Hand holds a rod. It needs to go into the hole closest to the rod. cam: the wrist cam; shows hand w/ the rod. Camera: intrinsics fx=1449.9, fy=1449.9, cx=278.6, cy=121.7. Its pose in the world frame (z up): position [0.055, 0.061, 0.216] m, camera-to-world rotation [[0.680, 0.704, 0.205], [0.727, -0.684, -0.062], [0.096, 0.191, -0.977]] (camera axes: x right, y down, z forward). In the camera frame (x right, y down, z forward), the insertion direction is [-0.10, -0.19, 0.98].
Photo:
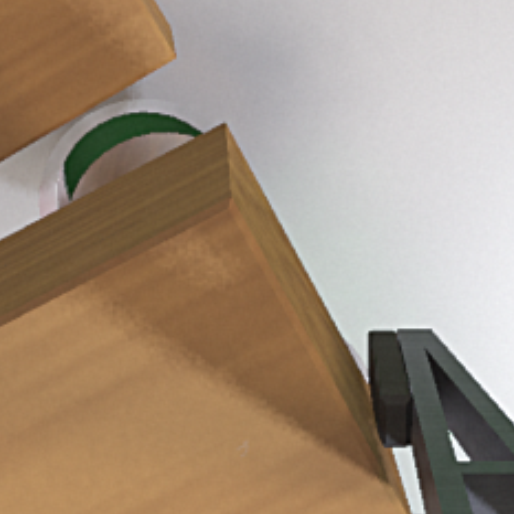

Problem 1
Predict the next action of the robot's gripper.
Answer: Swing the rod's back end 2.5° right, pivoting on its tip. Shift the rod 2.3 mm left and 2.0 mm down in the image. Then push it straight in.
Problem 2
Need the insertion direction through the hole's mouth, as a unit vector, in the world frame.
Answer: [0.00, 0.00, -1.00]
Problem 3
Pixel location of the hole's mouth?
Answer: (144, 201)
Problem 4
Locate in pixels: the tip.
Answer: (166, 223)
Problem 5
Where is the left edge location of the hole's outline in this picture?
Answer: (55, 203)
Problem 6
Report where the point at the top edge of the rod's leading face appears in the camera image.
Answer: (165, 147)
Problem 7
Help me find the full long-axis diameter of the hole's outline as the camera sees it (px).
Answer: 178
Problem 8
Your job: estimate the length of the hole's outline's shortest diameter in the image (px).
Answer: 171
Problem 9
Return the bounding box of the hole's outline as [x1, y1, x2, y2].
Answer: [55, 115, 232, 286]
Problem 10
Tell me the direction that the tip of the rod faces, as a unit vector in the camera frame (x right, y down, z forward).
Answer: [-0.05, -0.21, 0.98]
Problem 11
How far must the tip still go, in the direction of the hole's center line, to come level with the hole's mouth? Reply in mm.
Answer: Unclear from nearly end-on: roughly 15 to 33 mm. A look from the side would settle it.
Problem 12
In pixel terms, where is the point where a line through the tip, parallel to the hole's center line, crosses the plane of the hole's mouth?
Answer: (163, 185)
